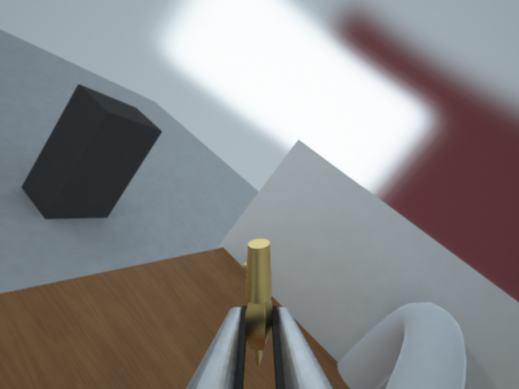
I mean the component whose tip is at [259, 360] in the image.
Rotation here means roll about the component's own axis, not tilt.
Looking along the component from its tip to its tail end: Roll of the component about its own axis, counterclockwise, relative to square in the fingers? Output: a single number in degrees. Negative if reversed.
+15
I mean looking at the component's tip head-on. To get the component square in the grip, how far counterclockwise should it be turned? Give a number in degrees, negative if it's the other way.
-15
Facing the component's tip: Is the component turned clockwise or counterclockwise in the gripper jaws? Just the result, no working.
Counterclockwise
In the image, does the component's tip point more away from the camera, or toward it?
Away
